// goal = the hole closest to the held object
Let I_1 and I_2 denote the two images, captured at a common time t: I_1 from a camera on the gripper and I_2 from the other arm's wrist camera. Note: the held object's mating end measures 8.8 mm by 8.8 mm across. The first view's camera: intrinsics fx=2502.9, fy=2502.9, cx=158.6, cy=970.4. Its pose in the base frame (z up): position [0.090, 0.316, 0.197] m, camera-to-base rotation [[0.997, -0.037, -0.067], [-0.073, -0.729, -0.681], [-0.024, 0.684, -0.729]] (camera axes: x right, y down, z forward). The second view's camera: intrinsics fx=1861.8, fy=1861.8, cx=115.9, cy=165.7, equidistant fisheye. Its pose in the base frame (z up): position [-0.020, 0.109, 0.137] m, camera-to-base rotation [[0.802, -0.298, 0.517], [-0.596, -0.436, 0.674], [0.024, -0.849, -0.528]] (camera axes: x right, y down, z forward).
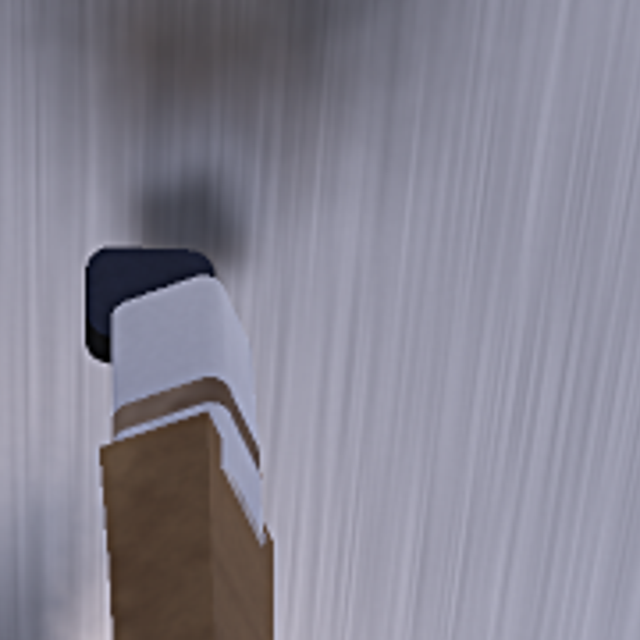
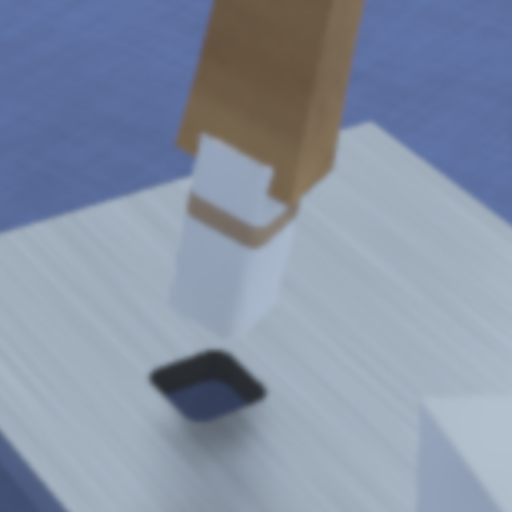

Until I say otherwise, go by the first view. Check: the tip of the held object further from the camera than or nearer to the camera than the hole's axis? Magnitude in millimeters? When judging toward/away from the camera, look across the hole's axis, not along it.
Nearer, 2.4 mm
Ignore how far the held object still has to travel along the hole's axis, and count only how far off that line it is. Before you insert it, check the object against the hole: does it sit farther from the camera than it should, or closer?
Closer
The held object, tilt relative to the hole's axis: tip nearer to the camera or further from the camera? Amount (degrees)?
Nearer, 8°
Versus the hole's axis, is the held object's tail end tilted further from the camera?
Yes
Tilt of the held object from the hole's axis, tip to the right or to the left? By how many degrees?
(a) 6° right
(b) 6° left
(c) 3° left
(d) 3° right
c
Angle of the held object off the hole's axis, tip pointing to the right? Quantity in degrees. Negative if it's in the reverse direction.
-3
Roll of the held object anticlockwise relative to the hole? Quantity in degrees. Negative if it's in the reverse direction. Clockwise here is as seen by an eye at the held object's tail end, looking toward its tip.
24
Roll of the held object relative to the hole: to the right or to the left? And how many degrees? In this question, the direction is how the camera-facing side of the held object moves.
Left, 24°
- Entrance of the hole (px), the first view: [149, 307]
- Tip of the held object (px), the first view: [182, 331]
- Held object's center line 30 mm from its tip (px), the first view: [192, 606]
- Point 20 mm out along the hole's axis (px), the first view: [141, 443]
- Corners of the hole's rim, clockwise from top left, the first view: [85, 245], [216, 250], [210, 367], [84, 362]
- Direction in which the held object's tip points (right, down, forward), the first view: [-0.02, -0.78, 0.62]
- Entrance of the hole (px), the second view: [207, 384]
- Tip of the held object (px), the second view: [220, 303]
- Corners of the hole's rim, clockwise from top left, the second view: [140, 373], [221, 344], [275, 396], [192, 427]
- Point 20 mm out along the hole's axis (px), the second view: [218, 222]
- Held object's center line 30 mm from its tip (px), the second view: [275, 61]
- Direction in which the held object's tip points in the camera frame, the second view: [-0.13, 0.79, 0.60]
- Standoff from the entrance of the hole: 7.8 mm
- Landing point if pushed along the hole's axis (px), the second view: [216, 364]
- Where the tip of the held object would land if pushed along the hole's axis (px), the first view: [184, 281]
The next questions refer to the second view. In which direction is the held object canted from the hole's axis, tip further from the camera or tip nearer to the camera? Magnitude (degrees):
Further, 5°
